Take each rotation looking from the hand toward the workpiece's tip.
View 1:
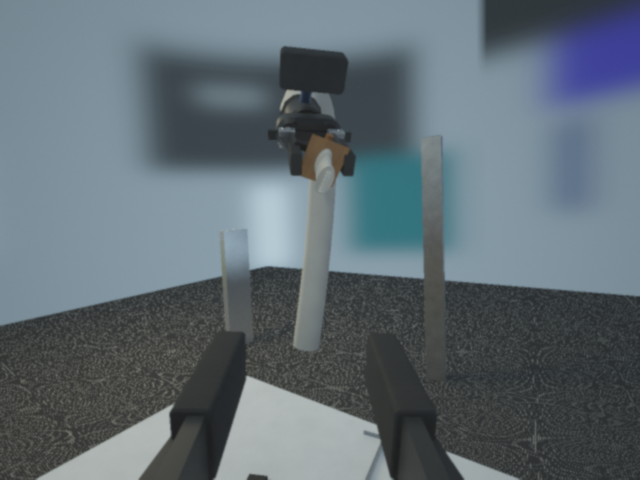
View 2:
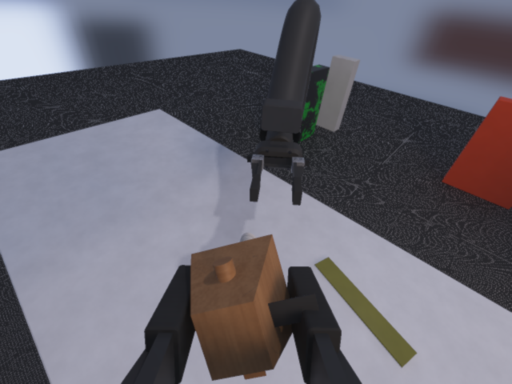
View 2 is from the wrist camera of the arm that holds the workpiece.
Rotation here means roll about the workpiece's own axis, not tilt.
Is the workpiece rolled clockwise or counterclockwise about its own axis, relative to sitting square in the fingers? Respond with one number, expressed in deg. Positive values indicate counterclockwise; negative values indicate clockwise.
17
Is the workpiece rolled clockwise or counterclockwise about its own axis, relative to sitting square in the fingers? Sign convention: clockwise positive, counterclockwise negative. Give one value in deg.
-17
